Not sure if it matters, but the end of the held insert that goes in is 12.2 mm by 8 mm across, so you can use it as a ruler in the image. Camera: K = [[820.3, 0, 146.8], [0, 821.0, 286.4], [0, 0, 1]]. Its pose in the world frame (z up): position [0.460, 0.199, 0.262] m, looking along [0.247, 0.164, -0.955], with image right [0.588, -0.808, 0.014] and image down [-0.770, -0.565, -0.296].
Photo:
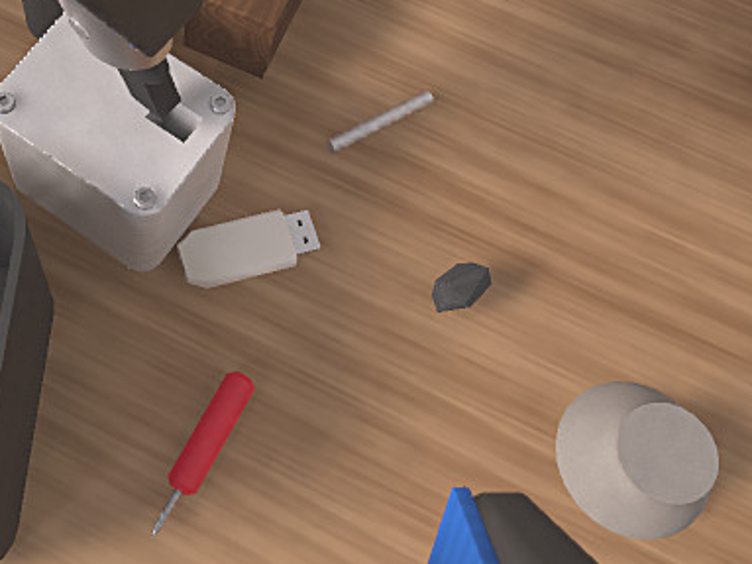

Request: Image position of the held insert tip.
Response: [157, 99]
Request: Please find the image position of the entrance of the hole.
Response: [174, 118]
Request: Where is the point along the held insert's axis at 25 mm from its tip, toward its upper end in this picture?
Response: [133, 49]
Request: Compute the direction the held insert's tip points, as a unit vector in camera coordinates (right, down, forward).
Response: [0.25, 0.30, 0.92]
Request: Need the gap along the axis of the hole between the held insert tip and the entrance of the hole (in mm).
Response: 8 mm
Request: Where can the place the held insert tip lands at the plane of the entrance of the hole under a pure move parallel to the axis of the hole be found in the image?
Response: [156, 113]
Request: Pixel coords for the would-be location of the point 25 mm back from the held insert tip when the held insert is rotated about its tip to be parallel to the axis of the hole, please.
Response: [159, 48]
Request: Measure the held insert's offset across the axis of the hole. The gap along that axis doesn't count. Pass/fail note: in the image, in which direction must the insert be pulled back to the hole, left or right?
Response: Right
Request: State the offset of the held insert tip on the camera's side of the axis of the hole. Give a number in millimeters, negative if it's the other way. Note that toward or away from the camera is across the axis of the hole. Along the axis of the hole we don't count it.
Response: -1
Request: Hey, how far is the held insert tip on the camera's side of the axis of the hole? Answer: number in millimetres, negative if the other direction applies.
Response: -1
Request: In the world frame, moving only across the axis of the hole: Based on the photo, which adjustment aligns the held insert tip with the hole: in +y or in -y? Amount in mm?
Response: -y, 5 mm
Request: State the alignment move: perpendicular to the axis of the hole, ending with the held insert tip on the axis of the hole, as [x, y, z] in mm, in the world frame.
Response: [2.0, -4.9, 0.0]
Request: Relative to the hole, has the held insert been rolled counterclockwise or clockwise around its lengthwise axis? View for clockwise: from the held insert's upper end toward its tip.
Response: Clockwise
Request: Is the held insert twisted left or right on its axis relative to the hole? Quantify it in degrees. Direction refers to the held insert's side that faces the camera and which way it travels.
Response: Left, 9 degrees
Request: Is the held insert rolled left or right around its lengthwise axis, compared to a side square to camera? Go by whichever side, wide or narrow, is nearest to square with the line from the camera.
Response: Right
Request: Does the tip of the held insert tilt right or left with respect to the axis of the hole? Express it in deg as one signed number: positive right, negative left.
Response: 15
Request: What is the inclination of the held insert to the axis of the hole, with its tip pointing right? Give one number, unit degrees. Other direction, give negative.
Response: 15
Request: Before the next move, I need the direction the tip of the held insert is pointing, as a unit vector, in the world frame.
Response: [0.15, -0.22, -0.96]
